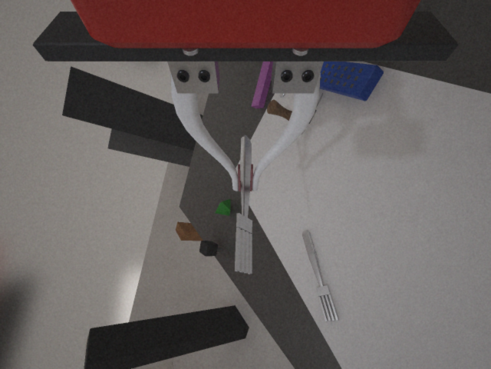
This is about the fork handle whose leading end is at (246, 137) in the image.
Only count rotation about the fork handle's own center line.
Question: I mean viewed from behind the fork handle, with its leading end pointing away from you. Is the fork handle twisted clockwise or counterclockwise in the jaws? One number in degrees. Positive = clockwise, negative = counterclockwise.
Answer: -31
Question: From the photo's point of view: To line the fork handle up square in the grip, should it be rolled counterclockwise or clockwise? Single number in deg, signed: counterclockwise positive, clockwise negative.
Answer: -31
